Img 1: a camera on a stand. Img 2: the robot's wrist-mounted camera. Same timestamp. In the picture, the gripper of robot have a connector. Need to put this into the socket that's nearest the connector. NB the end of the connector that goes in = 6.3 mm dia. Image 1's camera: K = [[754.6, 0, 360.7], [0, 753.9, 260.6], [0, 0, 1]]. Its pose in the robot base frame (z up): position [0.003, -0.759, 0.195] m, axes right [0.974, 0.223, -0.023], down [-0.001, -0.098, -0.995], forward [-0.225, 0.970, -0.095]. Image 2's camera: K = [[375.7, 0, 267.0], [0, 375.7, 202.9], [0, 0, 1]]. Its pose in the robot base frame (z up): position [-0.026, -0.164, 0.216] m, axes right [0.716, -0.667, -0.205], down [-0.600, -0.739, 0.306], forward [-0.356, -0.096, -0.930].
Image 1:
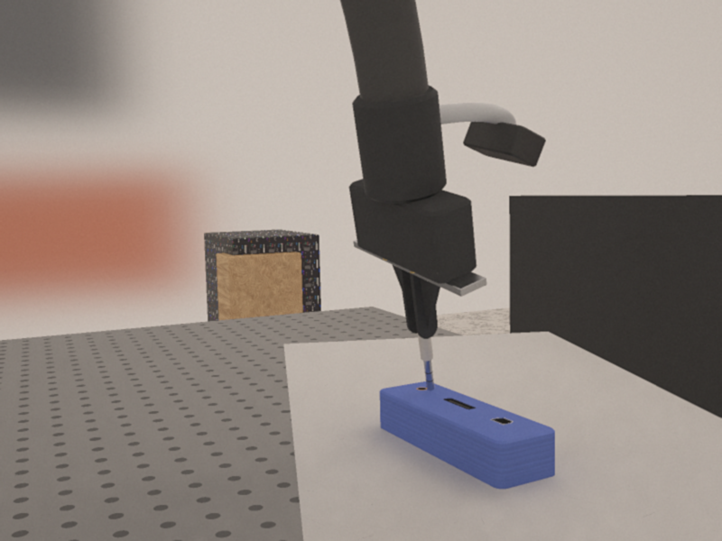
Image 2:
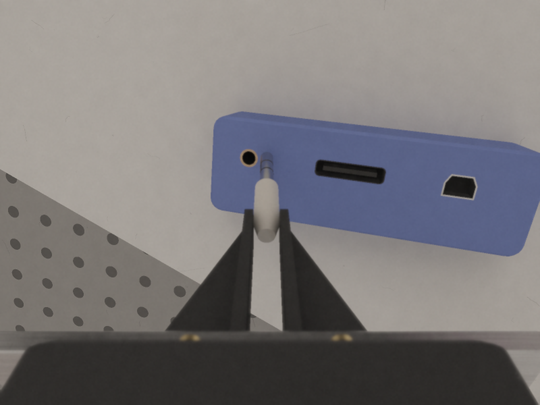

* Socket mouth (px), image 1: [422, 388]
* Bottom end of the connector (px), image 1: [430, 389]
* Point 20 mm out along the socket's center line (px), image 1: [421, 364]
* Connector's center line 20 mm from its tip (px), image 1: [428, 368]
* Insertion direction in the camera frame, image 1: [0.02, 1.00, 0.09]
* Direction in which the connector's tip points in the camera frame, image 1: [0.14, 0.90, 0.41]
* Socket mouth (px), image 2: [248, 158]
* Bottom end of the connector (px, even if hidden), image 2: [266, 156]
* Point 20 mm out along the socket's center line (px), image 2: [238, 166]
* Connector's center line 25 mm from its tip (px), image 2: [266, 182]
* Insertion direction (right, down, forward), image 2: [0.21, -0.31, 0.93]
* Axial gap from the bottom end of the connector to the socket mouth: 1 mm
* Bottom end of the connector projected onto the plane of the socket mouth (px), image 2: [267, 156]
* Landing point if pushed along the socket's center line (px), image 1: [430, 390]
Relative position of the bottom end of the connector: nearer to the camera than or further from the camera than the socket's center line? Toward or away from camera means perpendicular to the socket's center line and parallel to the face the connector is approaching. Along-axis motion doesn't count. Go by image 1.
Nearer
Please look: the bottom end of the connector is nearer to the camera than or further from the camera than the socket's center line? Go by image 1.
Nearer
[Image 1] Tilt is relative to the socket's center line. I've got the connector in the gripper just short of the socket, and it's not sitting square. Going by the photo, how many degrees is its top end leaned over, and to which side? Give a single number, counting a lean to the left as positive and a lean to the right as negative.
5.2°
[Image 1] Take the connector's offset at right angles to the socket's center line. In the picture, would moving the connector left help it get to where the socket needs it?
Yes
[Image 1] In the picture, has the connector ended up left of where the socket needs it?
No
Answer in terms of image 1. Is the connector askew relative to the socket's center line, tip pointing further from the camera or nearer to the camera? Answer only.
Further
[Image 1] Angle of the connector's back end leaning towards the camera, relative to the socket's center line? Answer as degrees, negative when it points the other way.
+19.1
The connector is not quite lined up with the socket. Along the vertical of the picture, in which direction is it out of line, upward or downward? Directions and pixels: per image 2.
Upward
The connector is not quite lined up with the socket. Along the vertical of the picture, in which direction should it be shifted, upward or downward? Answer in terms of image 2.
Downward
